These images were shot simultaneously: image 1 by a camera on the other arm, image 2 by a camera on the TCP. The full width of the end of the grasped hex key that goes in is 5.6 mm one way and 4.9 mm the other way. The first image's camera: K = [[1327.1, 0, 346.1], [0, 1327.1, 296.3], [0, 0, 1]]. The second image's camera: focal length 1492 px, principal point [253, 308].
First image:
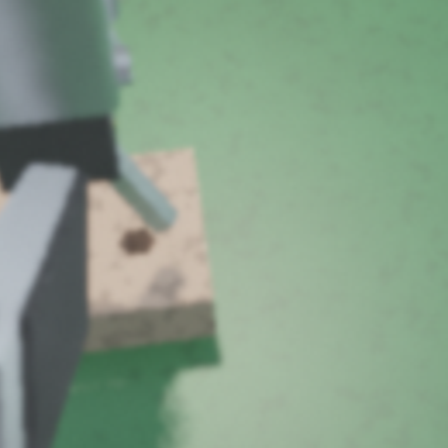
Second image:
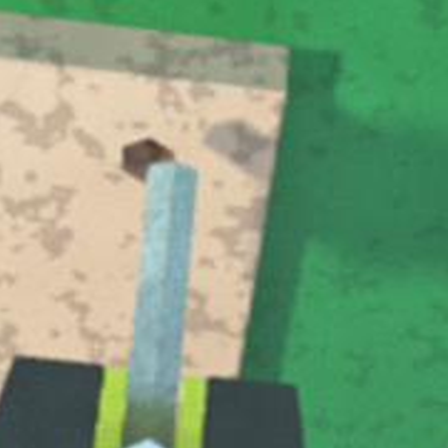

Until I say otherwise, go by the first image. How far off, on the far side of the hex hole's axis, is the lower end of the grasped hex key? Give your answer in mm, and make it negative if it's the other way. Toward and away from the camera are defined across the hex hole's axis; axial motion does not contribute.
-3

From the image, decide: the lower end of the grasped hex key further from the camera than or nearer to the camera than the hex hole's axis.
Nearer

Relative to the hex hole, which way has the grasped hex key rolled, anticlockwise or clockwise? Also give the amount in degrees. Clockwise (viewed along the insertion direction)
0 degrees

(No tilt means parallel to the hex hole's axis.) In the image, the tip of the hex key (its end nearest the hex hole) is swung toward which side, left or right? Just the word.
right

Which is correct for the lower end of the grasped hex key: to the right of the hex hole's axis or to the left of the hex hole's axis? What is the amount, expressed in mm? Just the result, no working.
Right, 5 mm

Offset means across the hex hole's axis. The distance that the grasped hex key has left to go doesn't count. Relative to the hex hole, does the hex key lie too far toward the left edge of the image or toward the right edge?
It lies too far toward the right edge.
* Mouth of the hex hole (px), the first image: [137, 241]
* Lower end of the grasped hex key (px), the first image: [164, 220]
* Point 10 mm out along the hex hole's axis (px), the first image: [129, 197]
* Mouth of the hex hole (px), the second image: [147, 161]
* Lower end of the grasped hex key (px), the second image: [173, 171]
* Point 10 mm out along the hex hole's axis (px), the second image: [139, 221]
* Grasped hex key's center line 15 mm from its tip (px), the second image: [160, 309]
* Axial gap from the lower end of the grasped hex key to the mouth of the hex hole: 7 mm
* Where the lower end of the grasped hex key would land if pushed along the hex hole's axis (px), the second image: [178, 128]
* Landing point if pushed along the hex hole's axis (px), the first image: [168, 251]
